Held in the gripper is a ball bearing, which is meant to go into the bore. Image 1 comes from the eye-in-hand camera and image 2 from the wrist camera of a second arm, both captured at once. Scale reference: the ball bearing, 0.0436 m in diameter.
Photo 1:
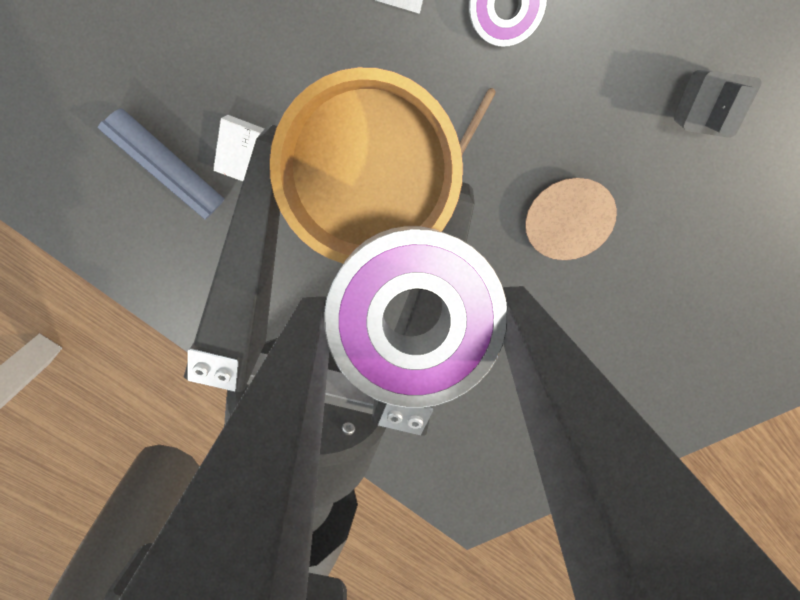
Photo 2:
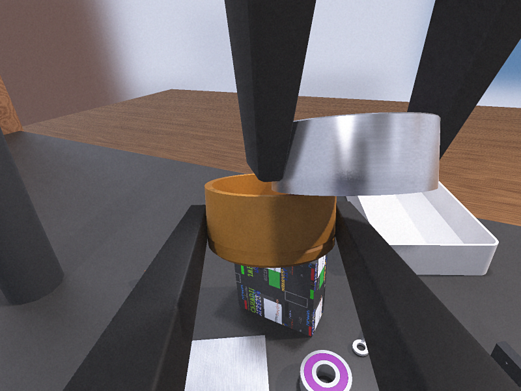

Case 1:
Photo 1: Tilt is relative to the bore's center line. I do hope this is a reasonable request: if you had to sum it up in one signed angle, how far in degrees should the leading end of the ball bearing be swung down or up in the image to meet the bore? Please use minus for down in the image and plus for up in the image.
+6°
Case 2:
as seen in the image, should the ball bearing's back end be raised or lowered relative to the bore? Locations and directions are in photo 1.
it should be lowered.
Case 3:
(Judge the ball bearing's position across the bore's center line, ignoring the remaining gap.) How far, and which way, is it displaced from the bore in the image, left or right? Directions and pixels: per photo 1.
11.6 mm right
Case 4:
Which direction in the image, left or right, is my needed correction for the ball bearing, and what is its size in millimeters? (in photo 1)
Left, 11.6 mm
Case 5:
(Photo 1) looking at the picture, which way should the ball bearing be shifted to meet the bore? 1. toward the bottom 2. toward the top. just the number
2
